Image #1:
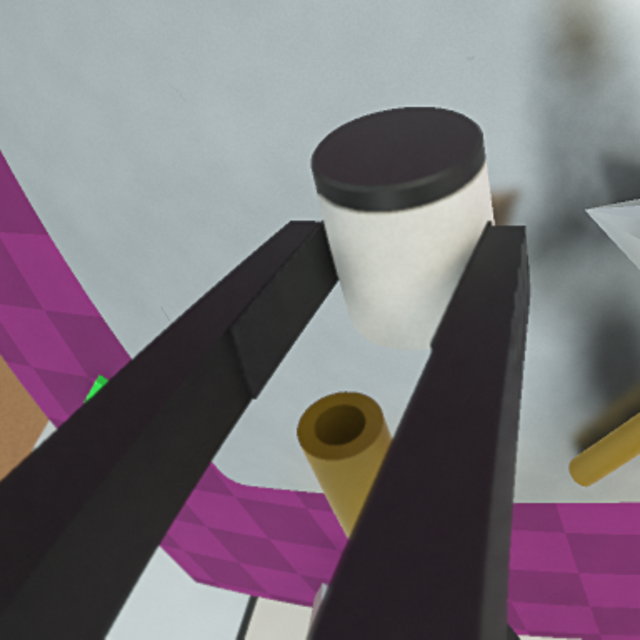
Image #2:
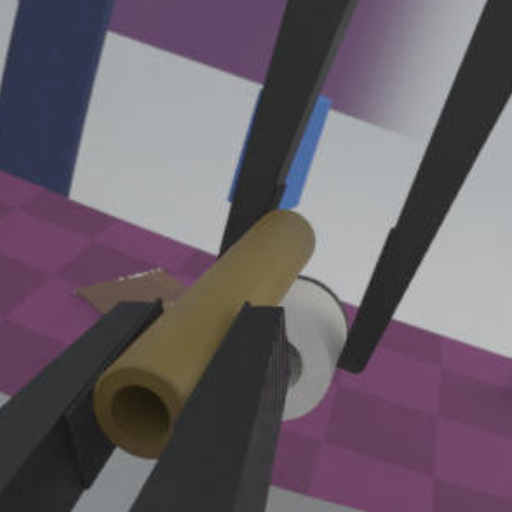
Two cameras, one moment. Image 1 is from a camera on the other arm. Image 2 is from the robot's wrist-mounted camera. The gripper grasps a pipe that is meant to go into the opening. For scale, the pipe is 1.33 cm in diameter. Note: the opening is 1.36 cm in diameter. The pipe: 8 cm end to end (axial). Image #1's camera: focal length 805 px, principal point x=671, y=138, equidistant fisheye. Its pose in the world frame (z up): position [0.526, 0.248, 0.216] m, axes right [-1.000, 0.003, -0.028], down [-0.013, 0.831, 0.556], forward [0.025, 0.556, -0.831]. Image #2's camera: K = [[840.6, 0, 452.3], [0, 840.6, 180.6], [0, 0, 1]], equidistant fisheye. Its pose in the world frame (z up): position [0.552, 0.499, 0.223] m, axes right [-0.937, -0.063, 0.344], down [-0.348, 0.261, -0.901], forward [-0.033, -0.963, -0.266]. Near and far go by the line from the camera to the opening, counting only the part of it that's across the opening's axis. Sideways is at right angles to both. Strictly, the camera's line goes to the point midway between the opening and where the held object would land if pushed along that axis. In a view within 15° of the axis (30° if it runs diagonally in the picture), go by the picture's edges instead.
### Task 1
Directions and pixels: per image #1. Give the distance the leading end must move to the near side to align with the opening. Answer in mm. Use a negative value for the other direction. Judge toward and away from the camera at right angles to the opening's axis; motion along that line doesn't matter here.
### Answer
-23
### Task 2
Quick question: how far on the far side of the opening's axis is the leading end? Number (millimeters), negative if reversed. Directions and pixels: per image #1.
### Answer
-23
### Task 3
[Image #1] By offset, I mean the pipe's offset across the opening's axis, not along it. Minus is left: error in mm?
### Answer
-19 mm
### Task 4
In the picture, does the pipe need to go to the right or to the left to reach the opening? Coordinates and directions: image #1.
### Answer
It needs to go to the right.
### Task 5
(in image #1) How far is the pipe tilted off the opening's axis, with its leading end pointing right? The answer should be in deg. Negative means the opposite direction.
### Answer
-1.5
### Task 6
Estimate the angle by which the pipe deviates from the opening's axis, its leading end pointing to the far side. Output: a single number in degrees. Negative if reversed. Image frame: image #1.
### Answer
-2.1
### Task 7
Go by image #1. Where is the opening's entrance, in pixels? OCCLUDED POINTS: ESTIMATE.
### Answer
x=425, y=297
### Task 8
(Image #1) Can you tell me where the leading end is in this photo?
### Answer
x=339, y=424
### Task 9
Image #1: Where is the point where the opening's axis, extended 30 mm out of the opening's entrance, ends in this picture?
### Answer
x=454, y=421
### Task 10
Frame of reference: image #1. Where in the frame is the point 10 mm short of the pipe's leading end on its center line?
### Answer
x=358, y=467
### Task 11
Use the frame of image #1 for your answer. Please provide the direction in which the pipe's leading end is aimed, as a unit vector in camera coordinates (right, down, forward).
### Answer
[-0.01, -0.87, -0.50]
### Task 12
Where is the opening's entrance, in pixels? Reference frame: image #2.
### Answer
x=271, y=366
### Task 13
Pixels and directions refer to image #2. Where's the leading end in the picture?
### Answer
x=284, y=240
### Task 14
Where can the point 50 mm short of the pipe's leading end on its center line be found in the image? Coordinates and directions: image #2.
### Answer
x=212, y=326
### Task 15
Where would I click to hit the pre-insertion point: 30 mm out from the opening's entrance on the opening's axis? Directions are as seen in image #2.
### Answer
x=235, y=423
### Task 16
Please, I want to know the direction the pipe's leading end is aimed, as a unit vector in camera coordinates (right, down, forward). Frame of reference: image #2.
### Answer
[0.03, -0.20, 0.98]
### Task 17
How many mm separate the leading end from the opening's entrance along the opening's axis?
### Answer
1 mm
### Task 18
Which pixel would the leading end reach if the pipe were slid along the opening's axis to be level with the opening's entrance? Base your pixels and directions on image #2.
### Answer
x=286, y=238
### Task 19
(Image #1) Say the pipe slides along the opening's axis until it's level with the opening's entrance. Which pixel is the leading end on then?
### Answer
x=337, y=417
